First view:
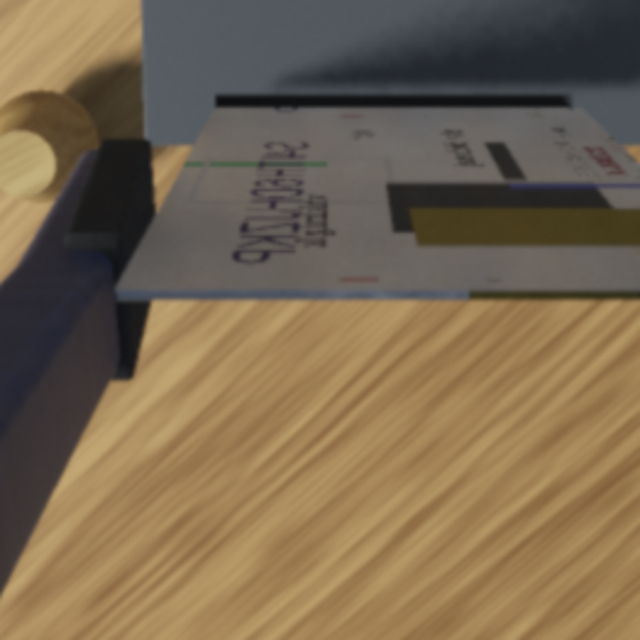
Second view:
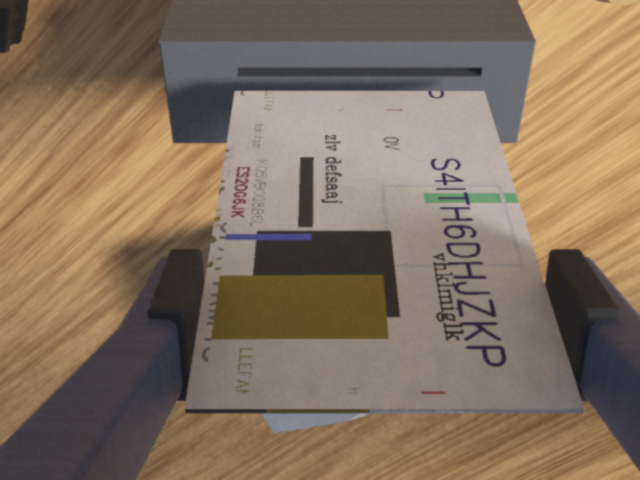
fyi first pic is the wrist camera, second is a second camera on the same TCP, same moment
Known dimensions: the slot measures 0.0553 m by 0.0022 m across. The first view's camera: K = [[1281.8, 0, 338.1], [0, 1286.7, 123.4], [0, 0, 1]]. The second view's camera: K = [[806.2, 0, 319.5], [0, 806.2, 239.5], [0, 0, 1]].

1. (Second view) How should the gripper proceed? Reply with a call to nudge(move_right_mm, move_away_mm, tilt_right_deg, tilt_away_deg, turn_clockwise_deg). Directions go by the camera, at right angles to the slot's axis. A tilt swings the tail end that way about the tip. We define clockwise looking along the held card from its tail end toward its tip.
nudge(0.3, -0.2, 0, 0, 0)
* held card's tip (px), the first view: (398, 110)
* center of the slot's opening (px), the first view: (393, 101)
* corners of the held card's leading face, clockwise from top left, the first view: (224, 107), (571, 107), (571, 113), (224, 113)
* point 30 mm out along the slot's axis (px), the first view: (403, 140)
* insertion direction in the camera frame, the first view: [0.00, -0.19, 0.98]
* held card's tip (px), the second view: (359, 92)
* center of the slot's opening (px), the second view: (359, 71)
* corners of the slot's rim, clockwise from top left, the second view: (237, 67), (481, 67), (480, 76), (237, 76)
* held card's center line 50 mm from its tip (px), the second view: (370, 240)
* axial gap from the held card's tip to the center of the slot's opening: 8.8 mm
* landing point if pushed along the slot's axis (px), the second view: (358, 72)
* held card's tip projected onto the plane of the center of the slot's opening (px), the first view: (395, 100)
